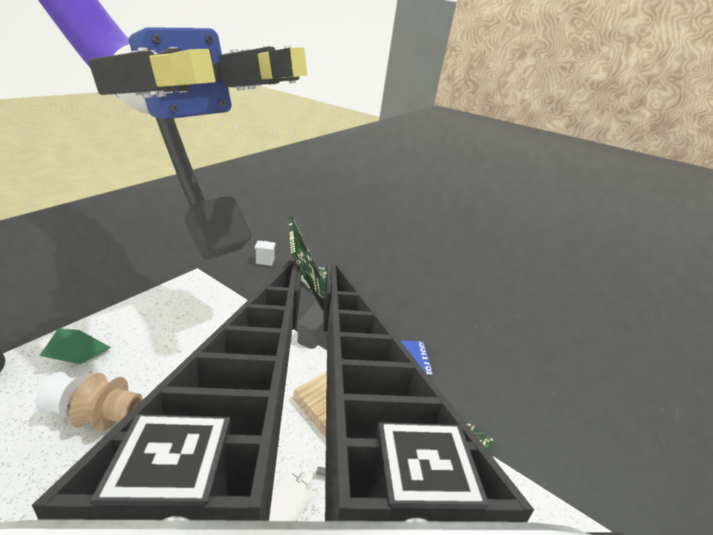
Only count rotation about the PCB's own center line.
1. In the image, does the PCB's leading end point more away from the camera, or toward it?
Away
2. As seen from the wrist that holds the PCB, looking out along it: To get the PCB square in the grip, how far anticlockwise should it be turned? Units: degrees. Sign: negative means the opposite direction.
-28
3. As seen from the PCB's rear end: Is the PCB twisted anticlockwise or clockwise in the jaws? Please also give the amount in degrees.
28° anticlockwise
